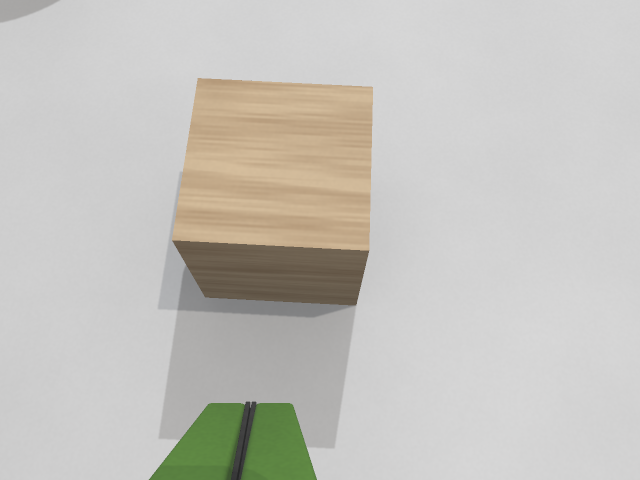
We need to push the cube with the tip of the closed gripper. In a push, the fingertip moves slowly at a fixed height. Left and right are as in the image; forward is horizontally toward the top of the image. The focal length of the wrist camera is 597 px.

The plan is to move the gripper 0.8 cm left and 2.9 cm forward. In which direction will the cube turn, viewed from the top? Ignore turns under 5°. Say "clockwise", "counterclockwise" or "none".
clockwise

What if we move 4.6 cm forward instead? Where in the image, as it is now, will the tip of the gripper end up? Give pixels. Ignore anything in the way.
[262, 160]

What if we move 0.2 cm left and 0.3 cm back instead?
[239, 436]

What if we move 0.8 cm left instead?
[200, 414]
